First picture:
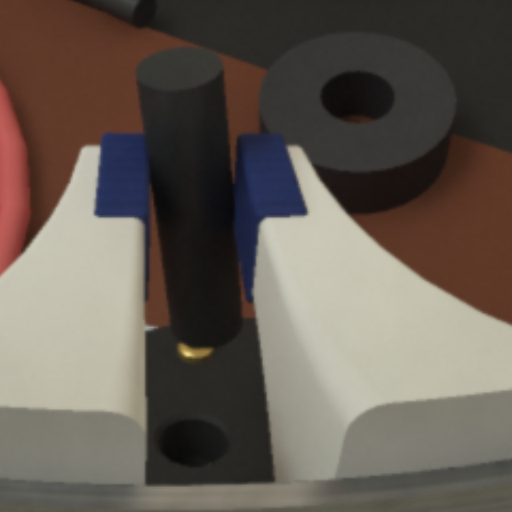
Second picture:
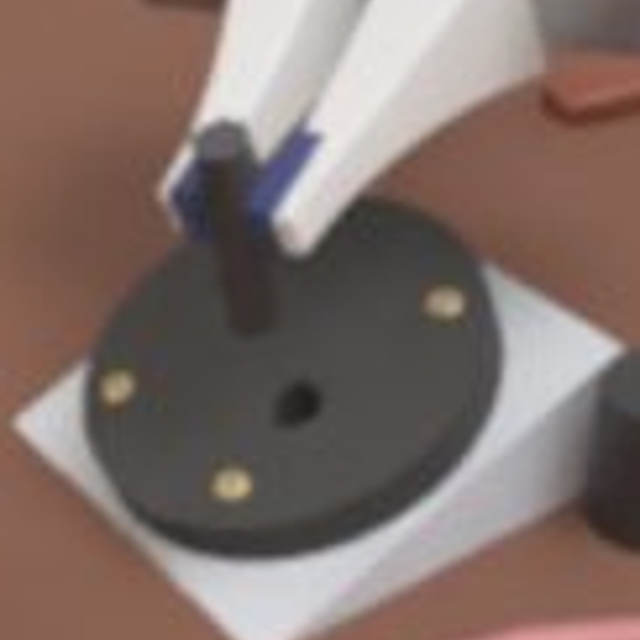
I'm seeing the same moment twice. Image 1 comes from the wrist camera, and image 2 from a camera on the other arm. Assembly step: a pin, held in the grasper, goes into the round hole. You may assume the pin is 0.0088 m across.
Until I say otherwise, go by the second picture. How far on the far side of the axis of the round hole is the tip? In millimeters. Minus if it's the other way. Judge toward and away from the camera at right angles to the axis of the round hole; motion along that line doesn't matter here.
0.7
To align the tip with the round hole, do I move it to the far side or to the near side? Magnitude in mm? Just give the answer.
0.7 mm to the near side
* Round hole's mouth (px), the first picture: (193, 439)
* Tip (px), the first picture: (206, 323)
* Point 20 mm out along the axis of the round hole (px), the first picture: (202, 329)
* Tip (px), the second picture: (254, 317)
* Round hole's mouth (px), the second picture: (294, 403)
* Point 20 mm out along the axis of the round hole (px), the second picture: (257, 326)
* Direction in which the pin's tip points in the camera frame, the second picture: [0.21, 0.63, 0.75]
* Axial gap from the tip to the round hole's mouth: 21.4 mm
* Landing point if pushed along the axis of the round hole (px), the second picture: (294, 400)
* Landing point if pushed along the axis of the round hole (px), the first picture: (196, 441)
